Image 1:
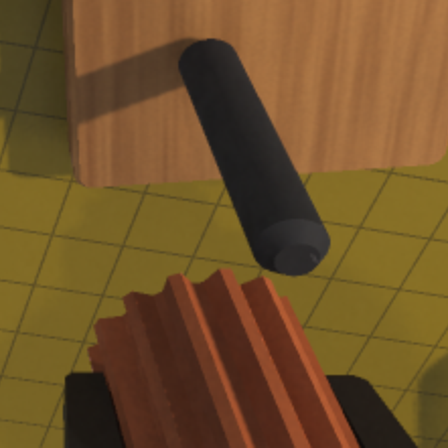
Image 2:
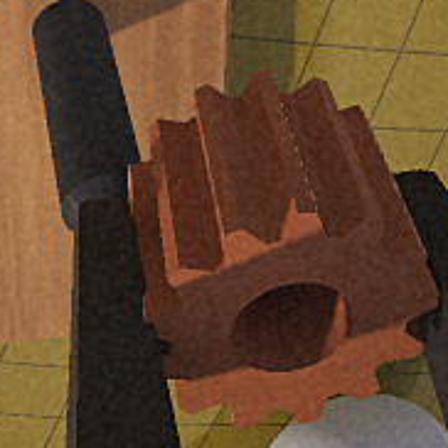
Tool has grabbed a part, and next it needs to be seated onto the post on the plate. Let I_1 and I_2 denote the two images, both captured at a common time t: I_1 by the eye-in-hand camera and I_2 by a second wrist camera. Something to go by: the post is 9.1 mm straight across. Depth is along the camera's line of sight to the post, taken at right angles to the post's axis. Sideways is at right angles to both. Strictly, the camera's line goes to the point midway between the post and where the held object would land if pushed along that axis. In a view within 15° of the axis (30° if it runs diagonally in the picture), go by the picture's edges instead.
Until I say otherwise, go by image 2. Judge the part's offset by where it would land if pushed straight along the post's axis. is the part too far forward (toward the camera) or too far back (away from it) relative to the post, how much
too far forward, 3.3 mm

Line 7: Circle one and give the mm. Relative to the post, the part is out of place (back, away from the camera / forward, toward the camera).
Forward, toward the camera, 3.3 mm

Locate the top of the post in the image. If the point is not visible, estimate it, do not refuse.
[109, 219]

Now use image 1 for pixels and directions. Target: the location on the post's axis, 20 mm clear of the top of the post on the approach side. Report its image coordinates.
[377, 438]

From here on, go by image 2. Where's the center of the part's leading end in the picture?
[253, 176]

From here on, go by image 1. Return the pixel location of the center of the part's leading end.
[188, 332]

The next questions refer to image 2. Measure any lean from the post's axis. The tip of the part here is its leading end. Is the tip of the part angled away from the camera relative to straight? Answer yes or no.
yes

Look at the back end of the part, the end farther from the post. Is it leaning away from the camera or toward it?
Toward it

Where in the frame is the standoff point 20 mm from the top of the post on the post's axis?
[138, 364]

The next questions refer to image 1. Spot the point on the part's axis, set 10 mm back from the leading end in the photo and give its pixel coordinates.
[222, 424]

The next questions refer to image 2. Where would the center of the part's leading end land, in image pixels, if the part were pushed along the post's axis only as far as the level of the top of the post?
[244, 154]

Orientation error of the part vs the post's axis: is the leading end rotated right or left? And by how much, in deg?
3.9° right

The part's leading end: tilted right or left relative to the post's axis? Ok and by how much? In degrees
3.9° right

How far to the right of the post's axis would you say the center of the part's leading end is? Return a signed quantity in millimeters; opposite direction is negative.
14.4

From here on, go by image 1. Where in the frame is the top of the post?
[297, 260]

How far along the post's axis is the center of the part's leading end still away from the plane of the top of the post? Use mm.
3.6 mm

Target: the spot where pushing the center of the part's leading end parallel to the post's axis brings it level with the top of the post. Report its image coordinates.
[180, 304]

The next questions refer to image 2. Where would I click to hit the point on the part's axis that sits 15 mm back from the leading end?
[277, 270]

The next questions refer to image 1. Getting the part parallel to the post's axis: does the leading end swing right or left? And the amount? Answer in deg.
3.4° right

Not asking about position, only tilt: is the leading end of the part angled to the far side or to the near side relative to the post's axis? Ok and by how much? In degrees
7.7° to the near side
